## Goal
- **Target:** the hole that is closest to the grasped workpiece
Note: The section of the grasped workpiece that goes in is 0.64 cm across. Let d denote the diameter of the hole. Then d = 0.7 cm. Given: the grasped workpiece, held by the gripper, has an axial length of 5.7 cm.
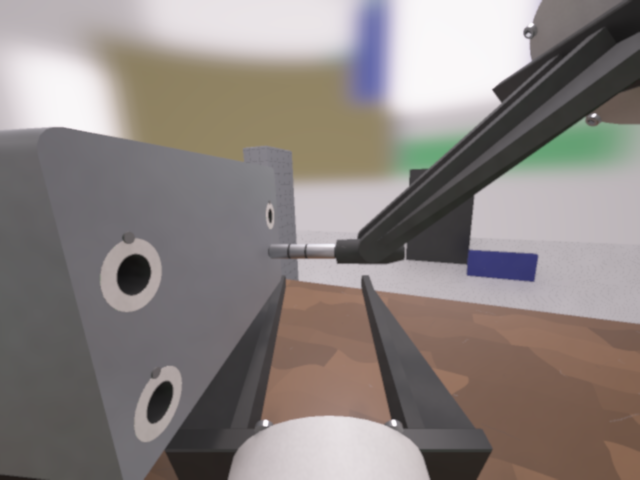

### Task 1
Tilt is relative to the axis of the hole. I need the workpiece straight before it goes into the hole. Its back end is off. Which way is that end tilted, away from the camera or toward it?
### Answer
Toward the camera.
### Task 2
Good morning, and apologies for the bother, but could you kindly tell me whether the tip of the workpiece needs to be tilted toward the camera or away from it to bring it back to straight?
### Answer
Toward
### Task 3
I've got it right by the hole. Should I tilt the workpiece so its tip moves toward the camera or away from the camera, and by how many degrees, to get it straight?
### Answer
Tip toward the camera, 5°
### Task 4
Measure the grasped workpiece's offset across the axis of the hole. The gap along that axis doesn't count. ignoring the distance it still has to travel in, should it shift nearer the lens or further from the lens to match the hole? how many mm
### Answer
further from the lens, 5.1 mm
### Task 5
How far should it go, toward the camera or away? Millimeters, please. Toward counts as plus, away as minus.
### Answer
-5.1 mm
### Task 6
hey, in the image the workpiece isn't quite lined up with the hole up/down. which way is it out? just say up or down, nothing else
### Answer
down
